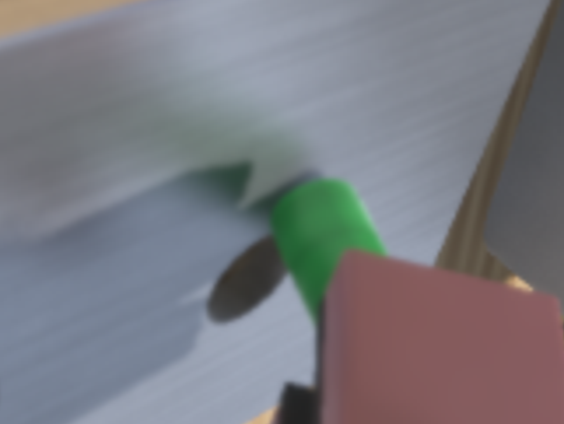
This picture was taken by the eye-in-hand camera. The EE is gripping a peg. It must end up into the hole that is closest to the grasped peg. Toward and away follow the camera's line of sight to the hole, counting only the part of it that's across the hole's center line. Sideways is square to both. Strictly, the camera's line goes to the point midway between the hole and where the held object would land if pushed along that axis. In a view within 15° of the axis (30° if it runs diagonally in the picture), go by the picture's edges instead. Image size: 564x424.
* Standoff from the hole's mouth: 1.7 mm
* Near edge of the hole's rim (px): [233, 260]

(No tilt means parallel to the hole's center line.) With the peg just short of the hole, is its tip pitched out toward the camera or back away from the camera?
Back away from the camera

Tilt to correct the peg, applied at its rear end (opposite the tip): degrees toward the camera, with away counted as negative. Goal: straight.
-15°
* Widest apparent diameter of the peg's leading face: 94 px
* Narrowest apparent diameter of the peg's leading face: 58 px
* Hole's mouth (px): [253, 277]
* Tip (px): [314, 212]
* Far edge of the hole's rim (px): [272, 293]
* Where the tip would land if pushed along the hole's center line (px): [301, 201]
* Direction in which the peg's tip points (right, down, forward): [-0.36, -0.63, 0.69]
